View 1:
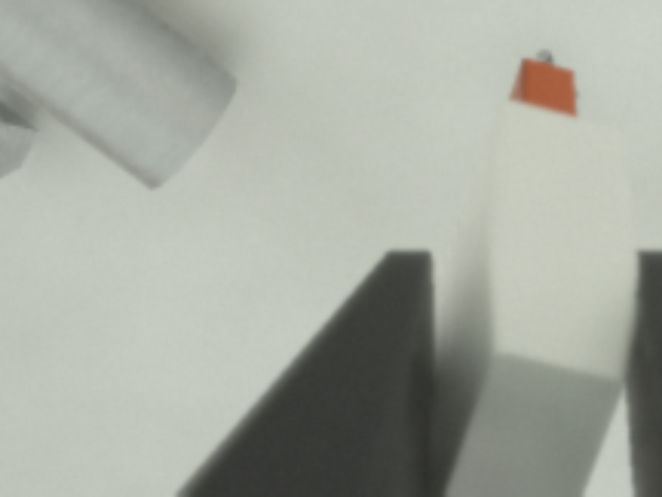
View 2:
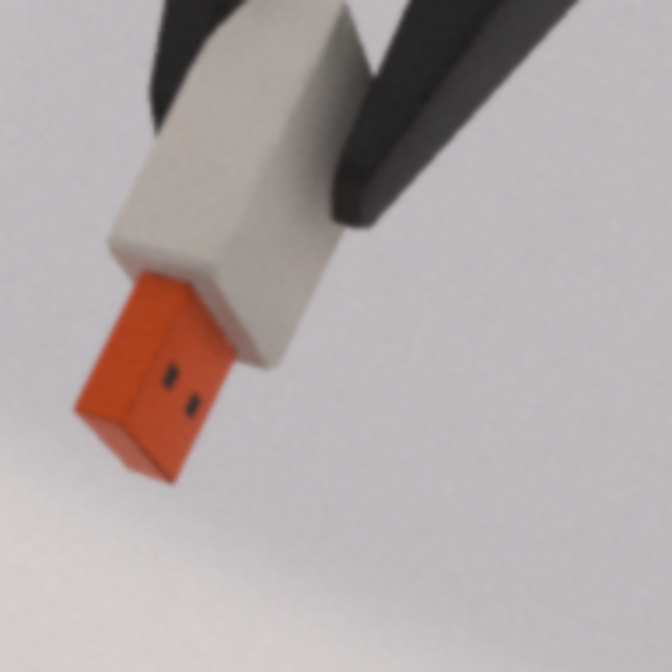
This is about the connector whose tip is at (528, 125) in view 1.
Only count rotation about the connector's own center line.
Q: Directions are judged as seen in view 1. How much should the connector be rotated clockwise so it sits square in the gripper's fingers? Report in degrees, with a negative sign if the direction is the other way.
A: -17

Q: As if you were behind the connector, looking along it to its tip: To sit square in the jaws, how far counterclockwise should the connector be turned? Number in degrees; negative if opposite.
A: +17
